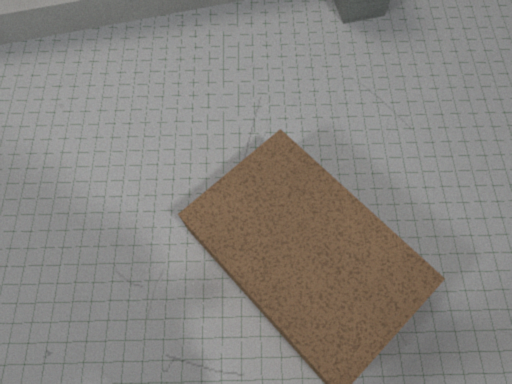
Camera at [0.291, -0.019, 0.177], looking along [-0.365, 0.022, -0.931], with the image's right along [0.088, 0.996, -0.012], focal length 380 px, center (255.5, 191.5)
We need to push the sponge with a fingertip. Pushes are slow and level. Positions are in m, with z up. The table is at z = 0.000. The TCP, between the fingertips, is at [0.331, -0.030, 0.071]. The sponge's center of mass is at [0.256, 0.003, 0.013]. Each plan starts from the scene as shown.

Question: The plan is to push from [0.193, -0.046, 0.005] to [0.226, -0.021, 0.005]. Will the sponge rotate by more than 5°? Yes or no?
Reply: No

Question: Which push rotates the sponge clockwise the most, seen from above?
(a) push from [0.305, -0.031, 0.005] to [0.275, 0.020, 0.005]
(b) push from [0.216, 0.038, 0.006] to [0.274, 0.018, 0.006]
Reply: (b)

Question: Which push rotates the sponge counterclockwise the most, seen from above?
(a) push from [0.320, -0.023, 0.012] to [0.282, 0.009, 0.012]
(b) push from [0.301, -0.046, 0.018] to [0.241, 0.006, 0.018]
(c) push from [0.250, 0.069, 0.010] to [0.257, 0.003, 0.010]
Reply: (a)
